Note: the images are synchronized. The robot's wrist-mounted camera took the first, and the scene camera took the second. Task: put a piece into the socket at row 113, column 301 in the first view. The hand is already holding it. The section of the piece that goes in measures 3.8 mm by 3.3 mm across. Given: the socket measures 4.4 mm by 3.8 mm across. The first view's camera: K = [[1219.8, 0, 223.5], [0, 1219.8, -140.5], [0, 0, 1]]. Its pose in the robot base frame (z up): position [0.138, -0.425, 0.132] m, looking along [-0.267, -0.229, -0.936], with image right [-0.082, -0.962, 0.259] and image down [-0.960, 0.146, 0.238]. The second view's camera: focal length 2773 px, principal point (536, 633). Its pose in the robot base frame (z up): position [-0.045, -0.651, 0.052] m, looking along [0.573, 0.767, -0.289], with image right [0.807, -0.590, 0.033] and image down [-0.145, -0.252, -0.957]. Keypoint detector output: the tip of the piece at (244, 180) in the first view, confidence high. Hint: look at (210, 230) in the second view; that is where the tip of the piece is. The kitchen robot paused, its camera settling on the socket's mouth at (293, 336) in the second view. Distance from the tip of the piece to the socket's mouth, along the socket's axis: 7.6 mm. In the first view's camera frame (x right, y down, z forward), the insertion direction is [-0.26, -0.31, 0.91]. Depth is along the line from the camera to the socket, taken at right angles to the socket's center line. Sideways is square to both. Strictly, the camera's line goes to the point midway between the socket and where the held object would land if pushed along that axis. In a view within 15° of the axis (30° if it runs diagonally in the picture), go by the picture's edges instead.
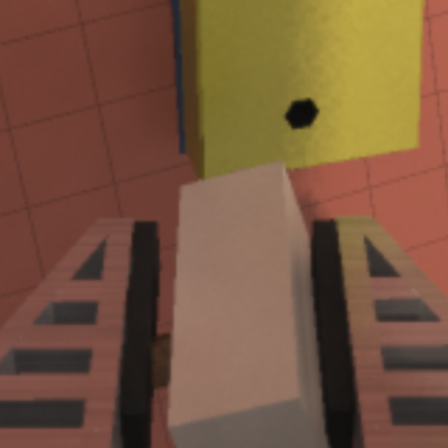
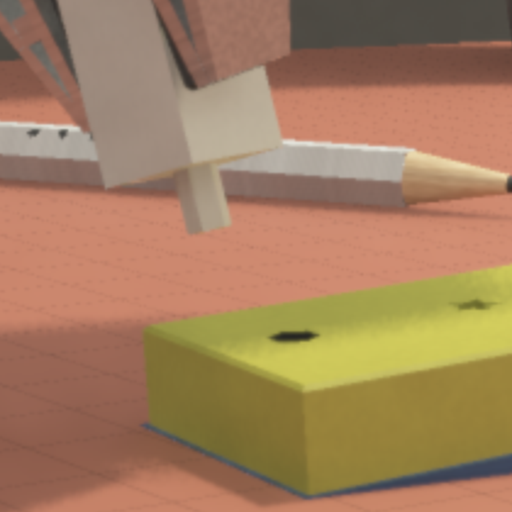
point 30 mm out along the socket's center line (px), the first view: (404, 274)
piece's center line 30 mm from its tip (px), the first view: (249, 397)
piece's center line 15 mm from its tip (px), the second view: (164, 48)
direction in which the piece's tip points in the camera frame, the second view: [0.23, 0.96, 0.14]
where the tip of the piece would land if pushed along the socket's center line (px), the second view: (216, 321)
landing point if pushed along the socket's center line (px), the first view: (226, 143)

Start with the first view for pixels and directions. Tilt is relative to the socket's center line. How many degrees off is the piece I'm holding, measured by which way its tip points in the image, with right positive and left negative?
15.4°

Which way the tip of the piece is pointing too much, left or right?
It points too much to the right.

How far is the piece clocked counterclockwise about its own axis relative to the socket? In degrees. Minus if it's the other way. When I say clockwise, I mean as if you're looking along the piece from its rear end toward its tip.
16.3

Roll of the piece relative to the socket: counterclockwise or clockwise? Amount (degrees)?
counterclockwise, 16.3°
